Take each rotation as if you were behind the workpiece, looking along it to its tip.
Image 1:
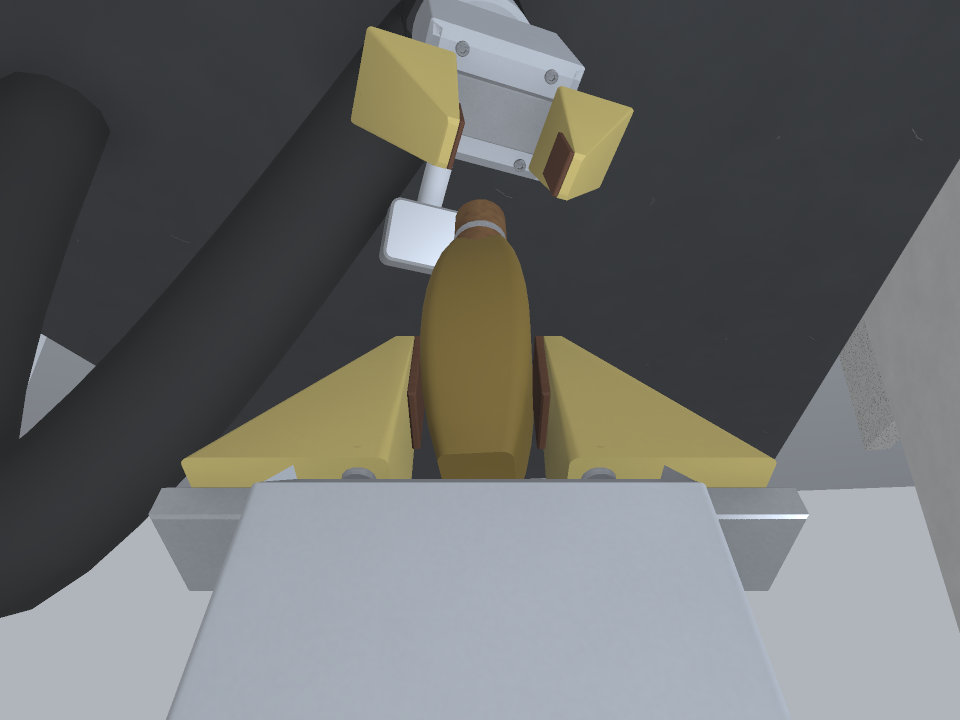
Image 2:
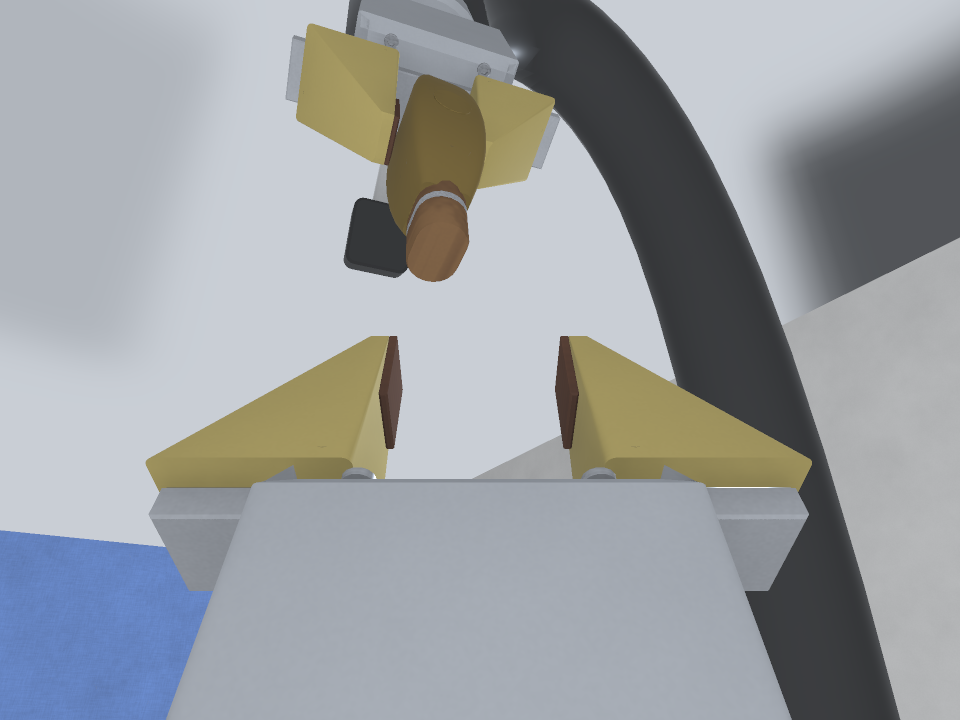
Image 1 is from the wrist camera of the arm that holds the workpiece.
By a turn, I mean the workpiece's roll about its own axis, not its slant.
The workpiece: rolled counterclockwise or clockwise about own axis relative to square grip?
counterclockwise

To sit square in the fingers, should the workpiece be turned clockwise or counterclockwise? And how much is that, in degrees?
6° clockwise

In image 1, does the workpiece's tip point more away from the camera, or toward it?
away
